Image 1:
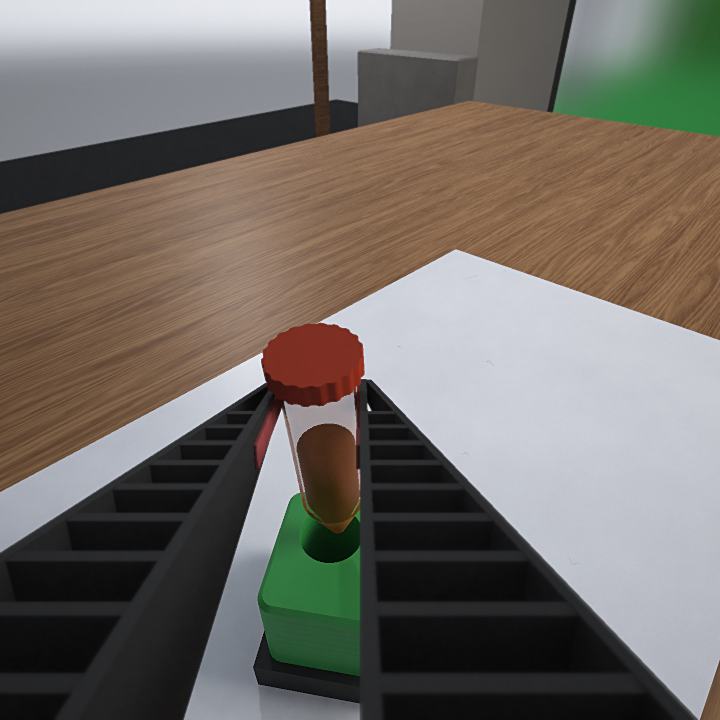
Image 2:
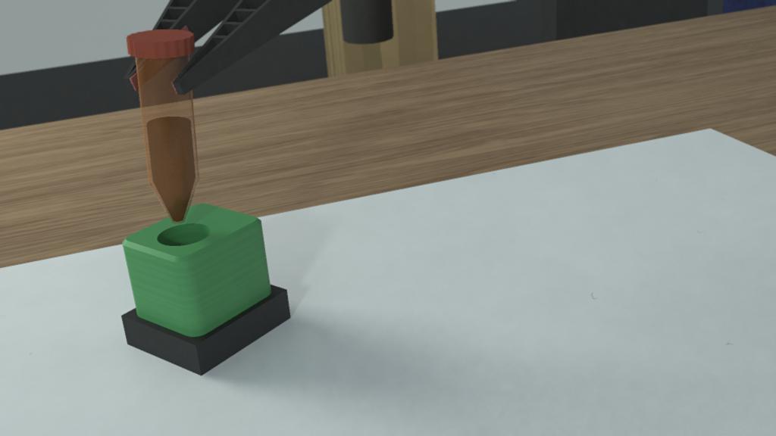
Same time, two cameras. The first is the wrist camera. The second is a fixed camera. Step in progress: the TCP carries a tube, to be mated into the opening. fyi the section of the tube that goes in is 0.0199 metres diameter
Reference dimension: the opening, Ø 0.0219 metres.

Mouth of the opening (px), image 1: [331, 533]
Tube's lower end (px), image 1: [338, 526]
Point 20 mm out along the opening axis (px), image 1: [328, 497]
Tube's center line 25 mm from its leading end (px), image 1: [331, 481]
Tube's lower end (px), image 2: [178, 221]
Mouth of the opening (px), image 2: [184, 234]
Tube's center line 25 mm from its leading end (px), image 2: [172, 163]
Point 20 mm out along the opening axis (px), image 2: [176, 189]
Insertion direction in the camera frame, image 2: [0.07, 0.91, 0.40]
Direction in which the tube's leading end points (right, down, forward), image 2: [0.00, 0.92, 0.38]
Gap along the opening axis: 5 mm
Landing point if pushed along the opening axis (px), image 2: [180, 232]
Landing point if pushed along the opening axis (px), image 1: [338, 535]
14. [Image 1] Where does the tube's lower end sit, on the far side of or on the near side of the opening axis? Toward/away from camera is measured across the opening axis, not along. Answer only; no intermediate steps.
Near side
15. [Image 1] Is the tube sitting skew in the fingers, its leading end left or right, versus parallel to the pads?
Right
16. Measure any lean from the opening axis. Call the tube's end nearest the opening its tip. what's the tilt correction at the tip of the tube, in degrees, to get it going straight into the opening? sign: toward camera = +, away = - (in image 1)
+3°
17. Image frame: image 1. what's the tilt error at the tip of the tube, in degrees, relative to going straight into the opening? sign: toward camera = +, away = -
-3°
